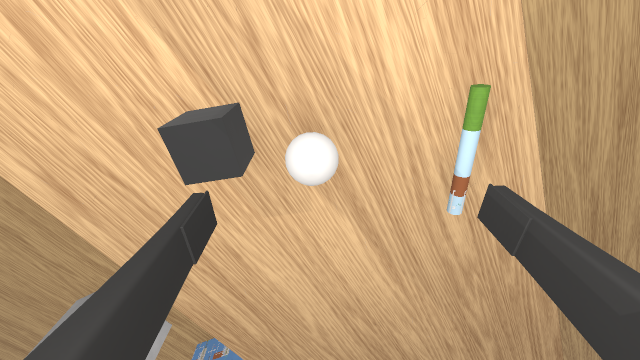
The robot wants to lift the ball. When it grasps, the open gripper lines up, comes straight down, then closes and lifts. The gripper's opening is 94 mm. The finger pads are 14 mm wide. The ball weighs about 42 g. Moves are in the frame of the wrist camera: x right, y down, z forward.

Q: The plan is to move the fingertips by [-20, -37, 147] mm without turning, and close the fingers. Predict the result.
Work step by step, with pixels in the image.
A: Open fingertips: [258, 150] and [359, 148]
Their height above the table: 29 mm
Way in: clear.
The fingers overlap it by 21 mm from their tips.
Width at the pads: 48 mm
Once gripped, the pads press on it about 20° from head-on.
Weight: about 42 g
Center of mass: [311, 159], 12 mm horizontally from the middle of where it's gripped
The pads can hold that.
Answer: It's held firmly, and lifts cleanly.

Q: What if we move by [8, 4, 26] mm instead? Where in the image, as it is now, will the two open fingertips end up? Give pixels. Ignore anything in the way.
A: [255, 211] and [463, 206]

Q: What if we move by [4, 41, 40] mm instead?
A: [254, 280] and [440, 275]

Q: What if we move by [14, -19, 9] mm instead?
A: [258, 154] and [502, 148]

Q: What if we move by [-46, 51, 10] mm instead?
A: [104, 337] and [347, 331]
